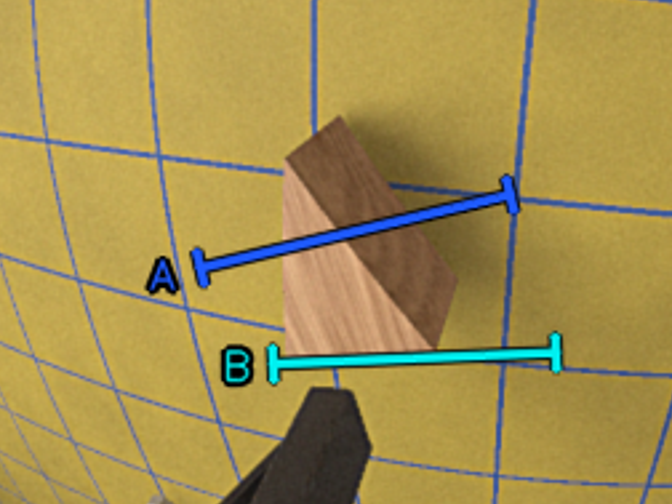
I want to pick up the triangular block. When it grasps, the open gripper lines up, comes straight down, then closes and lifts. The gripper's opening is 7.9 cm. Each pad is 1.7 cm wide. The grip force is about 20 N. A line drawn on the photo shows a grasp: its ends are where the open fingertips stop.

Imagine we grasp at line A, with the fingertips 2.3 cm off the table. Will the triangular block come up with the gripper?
Yes.
